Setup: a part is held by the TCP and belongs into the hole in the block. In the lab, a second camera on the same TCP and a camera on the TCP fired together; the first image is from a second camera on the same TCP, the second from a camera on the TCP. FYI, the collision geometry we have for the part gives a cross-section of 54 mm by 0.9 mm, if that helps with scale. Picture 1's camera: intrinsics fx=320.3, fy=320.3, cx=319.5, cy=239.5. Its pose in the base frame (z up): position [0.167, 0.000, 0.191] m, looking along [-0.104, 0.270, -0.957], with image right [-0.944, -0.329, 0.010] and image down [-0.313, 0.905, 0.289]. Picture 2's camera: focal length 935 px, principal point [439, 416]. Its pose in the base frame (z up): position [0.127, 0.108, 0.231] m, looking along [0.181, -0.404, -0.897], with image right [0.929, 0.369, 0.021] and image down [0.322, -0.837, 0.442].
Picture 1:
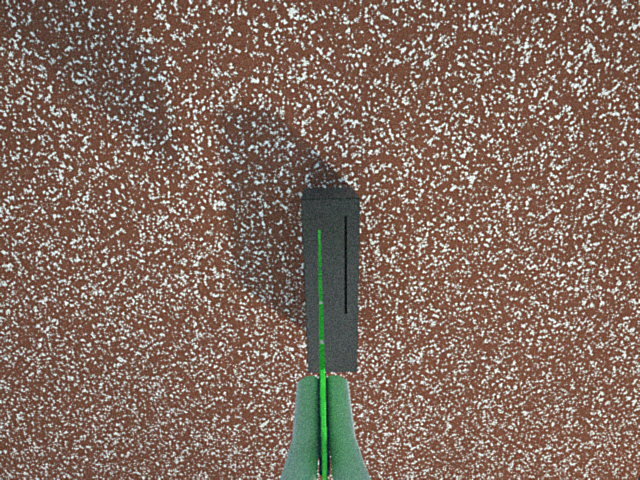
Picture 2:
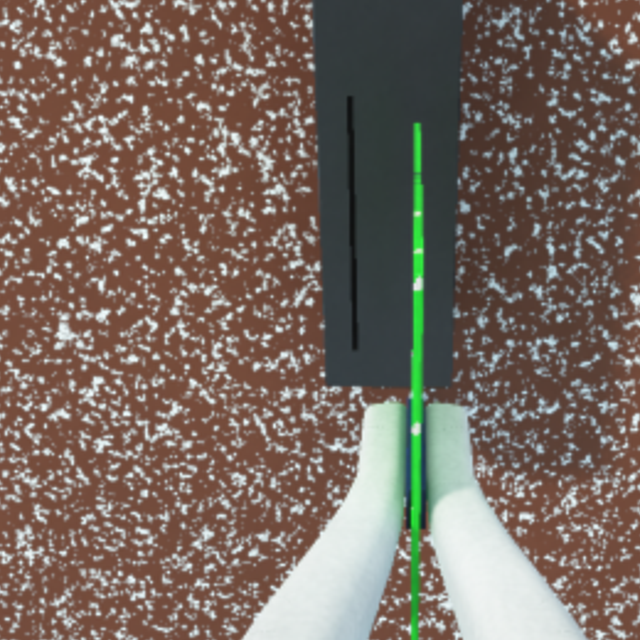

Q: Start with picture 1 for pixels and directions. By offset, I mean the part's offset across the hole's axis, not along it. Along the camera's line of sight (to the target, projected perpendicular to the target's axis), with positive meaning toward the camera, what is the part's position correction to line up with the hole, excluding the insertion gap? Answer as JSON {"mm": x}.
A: {"mm": -2}
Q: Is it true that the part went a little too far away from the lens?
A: No
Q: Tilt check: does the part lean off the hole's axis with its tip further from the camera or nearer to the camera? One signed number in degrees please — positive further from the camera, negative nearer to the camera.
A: 0.0
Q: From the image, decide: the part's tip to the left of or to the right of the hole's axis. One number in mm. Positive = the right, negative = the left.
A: -13
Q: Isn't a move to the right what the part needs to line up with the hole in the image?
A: Yes
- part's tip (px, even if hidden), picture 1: [320, 288]
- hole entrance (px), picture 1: [345, 267]
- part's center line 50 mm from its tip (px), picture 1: [322, 363]
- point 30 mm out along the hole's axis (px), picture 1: [351, 293]
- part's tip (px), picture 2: [416, 272]
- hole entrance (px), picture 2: [352, 231]
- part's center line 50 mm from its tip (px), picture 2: [415, 381]
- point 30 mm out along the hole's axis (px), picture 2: [342, 275]
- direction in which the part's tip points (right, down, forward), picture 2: [-0.02, -0.44, 0.90]
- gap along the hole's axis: 26 mm
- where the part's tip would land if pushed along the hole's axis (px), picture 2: [416, 235]
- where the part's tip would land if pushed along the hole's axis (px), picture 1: [319, 267]
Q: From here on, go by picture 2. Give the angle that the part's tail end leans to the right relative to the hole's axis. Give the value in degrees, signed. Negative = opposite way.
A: 0.1
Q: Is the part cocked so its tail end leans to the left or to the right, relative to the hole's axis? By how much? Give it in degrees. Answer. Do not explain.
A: right, 0.1 degrees
